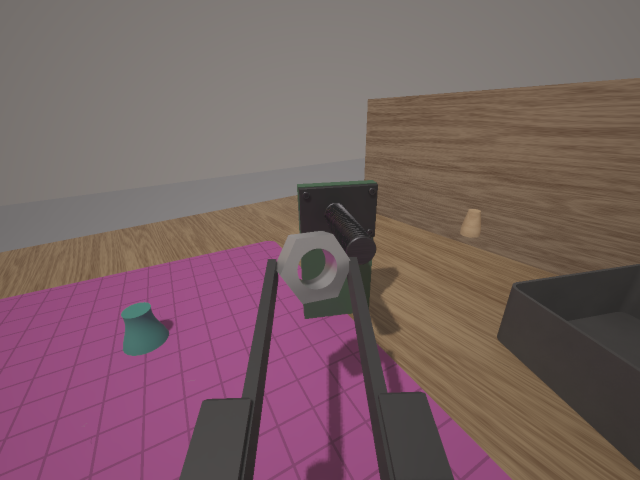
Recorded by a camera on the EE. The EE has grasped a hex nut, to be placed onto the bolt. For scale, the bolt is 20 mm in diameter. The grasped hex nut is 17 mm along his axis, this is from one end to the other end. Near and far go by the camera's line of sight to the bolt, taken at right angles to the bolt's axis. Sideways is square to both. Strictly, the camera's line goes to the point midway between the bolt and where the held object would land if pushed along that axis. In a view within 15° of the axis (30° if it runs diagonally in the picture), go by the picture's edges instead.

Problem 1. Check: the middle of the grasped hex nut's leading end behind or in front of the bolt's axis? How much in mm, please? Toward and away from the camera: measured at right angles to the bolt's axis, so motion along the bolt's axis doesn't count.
16.8 mm in front

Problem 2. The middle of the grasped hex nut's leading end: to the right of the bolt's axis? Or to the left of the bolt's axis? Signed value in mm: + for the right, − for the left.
-30.3

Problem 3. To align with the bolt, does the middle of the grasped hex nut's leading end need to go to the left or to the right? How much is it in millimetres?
30.3 mm right

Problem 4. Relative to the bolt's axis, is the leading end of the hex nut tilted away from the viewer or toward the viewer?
away

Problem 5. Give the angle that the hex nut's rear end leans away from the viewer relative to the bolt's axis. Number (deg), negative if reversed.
-10

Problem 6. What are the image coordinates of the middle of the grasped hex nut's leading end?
[307, 261]

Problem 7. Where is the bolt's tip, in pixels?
[361, 251]

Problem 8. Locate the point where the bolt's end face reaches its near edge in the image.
[356, 239]

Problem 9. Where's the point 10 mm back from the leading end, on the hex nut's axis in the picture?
[313, 265]

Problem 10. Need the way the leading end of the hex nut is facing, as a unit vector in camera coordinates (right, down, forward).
[-0.32, -0.13, 0.94]

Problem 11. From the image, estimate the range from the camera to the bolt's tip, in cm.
17.3 cm

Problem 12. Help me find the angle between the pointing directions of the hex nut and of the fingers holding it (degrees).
31

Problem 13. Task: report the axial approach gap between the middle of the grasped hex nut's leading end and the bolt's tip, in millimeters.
13.8

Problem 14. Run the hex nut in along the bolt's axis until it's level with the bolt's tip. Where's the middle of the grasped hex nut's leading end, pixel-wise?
[305, 251]
